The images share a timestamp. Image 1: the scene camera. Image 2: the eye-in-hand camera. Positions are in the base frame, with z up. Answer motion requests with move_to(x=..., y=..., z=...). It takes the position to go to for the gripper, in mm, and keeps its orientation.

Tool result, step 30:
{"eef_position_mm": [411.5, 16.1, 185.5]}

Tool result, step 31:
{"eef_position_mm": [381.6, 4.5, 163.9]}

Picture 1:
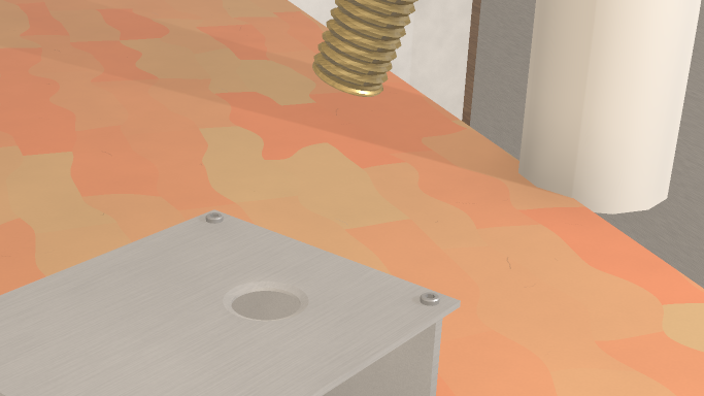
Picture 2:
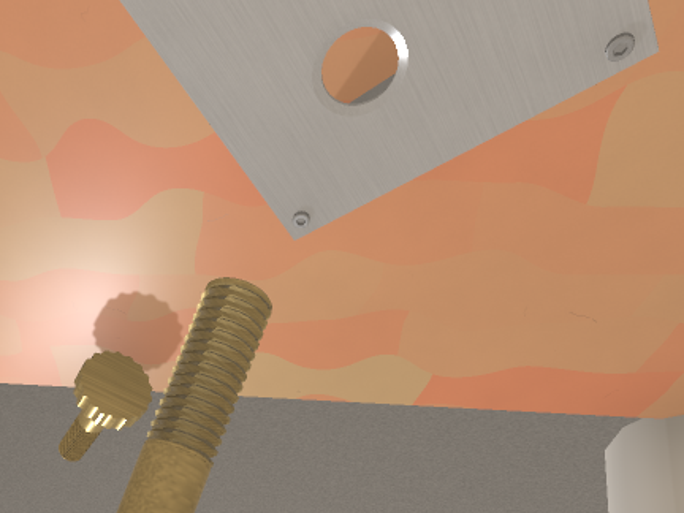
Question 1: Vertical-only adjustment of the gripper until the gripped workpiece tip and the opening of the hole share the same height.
move_to(x=381.6, y=4.5, z=104.6)
